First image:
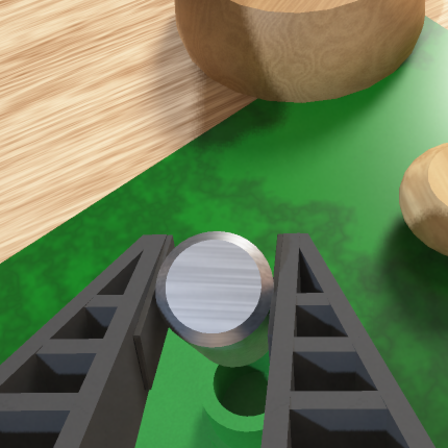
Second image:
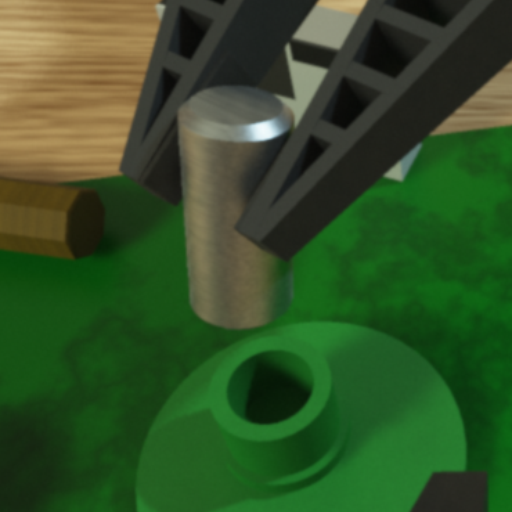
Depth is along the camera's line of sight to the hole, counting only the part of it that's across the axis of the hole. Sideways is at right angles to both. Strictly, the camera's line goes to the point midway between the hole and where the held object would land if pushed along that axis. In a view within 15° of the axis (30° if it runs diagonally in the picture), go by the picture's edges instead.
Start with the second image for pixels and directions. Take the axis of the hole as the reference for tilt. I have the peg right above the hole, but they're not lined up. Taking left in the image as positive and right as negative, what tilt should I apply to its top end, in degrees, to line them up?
13°

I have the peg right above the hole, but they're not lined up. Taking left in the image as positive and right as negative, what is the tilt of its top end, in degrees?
-13°

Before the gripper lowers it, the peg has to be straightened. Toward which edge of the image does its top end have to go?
Left

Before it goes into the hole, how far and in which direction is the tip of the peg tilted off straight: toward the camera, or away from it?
14° toward the camera

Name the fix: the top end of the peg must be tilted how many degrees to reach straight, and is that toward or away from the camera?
14 degrees toward the camera

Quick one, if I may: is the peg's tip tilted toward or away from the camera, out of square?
Toward
